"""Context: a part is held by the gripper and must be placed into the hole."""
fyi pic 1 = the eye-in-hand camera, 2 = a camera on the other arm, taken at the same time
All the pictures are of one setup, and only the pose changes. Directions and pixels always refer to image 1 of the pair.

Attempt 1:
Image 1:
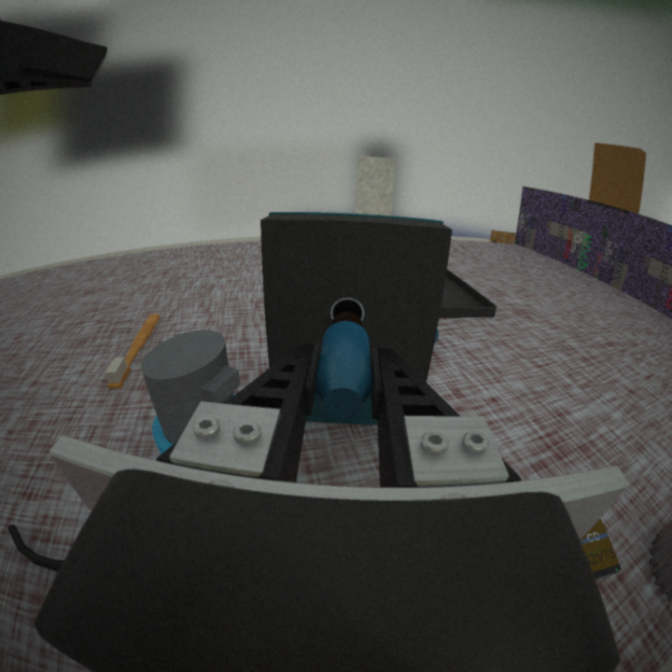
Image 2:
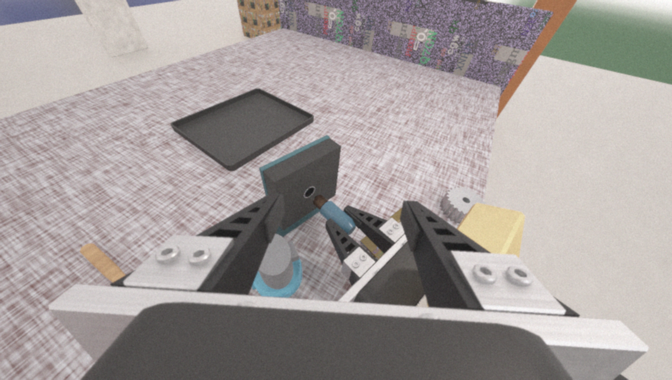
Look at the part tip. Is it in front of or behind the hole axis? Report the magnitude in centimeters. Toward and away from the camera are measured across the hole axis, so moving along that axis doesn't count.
0.00 cm
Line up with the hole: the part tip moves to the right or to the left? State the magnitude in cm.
0.00 cm
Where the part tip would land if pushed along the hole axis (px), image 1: (347, 313)
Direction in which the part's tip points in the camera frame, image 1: [0.05, -0.46, 0.88]

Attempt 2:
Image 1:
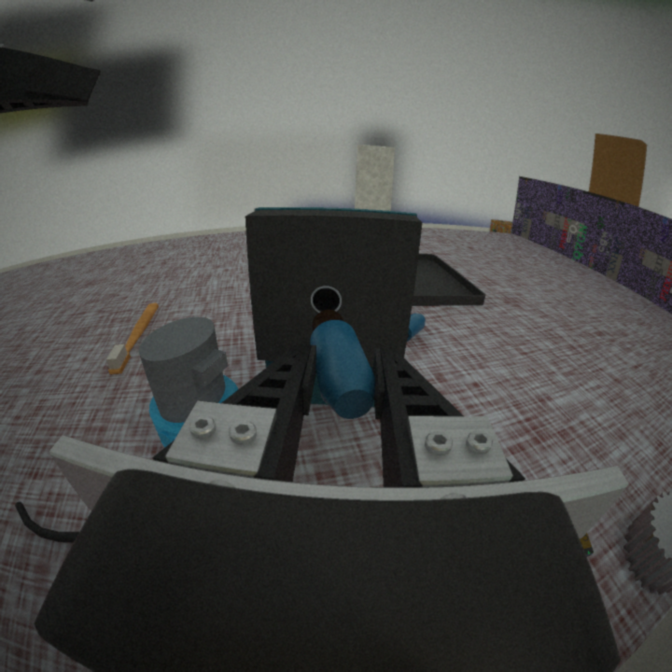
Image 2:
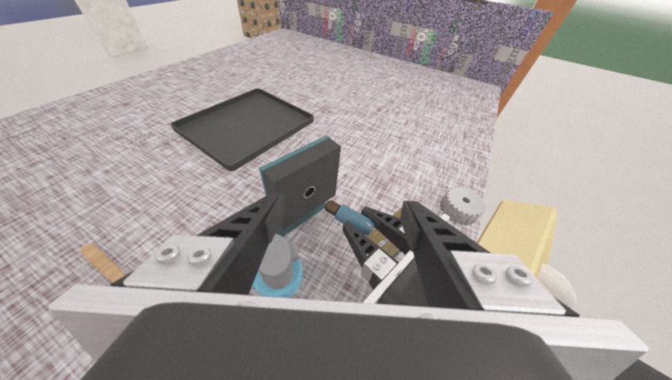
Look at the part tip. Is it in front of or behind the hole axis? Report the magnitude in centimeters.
In front, 0.17 cm
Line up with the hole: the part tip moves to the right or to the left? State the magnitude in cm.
Left, 0.20 cm
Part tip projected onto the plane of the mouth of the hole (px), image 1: (331, 297)
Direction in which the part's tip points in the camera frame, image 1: [-0.17, -0.49, 0.85]

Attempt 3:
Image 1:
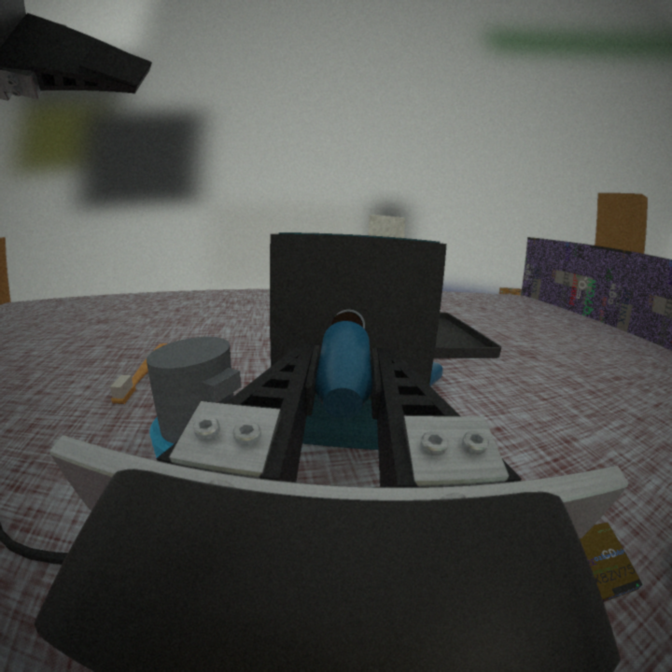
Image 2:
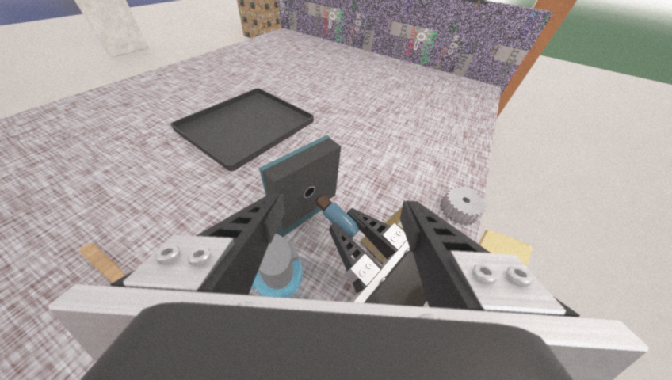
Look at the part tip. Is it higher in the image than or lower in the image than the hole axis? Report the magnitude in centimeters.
Higher, 0.43 cm
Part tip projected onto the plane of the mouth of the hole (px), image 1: (348, 315)
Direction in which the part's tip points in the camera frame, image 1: [0.05, -0.46, 0.88]

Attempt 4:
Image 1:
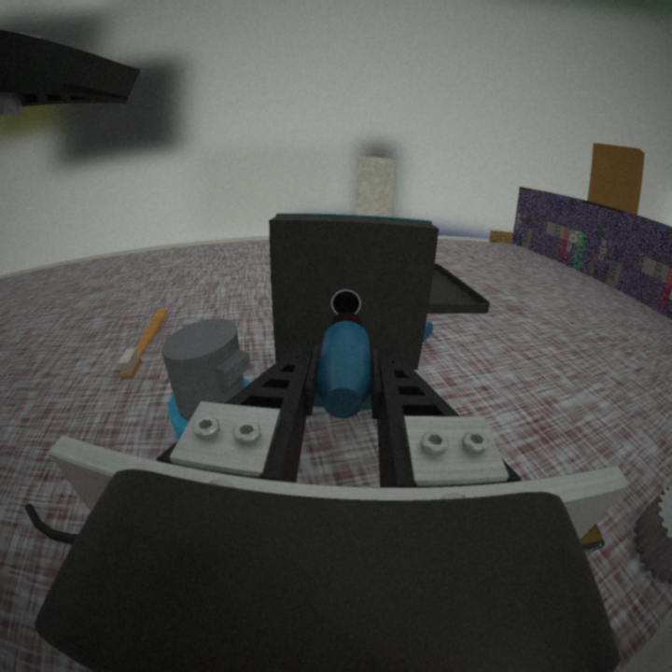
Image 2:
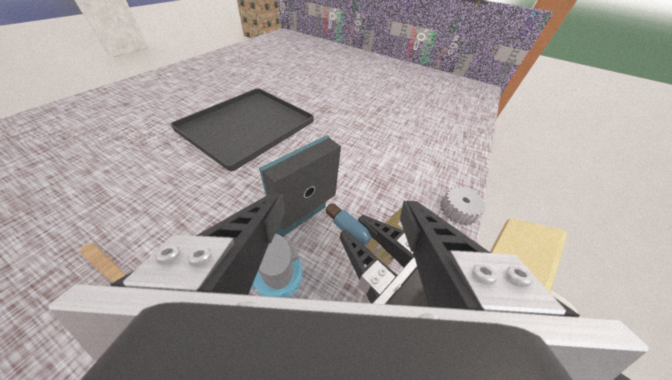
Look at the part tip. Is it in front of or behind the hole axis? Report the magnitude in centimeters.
In front, 0.26 cm
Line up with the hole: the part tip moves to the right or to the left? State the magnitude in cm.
Left, 0.09 cm
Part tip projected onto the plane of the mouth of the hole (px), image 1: (348, 298)
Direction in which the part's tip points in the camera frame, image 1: [0.05, -0.46, 0.88]
